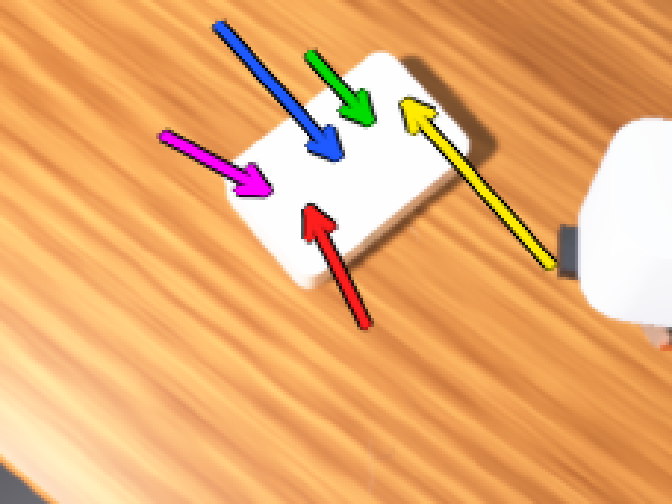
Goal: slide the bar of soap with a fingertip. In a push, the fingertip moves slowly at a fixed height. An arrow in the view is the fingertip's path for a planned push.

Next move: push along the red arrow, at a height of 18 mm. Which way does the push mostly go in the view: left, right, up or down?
up

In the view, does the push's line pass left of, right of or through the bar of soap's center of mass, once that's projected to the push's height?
Left of it

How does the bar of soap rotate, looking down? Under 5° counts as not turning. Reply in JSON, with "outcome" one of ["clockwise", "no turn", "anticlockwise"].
{"outcome": "clockwise"}
